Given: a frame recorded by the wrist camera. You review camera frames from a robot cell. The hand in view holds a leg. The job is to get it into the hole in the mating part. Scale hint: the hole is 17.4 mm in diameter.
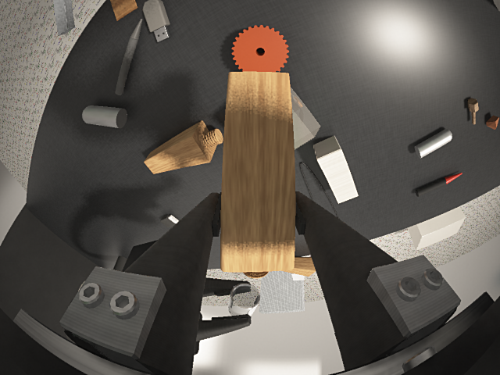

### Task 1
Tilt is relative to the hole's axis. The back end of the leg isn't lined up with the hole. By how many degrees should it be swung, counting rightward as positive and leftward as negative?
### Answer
+13°
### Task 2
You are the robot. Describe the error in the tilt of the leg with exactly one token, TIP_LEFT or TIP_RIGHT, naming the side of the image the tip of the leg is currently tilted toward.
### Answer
TIP_RIGHT
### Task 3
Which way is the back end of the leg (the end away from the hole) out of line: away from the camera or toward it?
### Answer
Away from the camera
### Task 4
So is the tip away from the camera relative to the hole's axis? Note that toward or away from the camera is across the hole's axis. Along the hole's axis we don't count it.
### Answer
Yes
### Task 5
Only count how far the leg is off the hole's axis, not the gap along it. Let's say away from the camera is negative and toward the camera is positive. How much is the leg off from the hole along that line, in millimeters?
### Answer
-5 mm
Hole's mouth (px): (245, 295)
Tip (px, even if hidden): (255, 268)
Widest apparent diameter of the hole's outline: 26 px
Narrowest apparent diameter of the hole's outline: 23 px
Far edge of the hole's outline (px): (249, 285)
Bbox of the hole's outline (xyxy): [232, 284, 258, 307]
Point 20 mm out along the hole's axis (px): (250, 281)
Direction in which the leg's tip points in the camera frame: [0.00, 0.92, 0.39]
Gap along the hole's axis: 27 mm
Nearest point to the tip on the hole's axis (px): (253, 275)
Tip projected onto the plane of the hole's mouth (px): (247, 289)
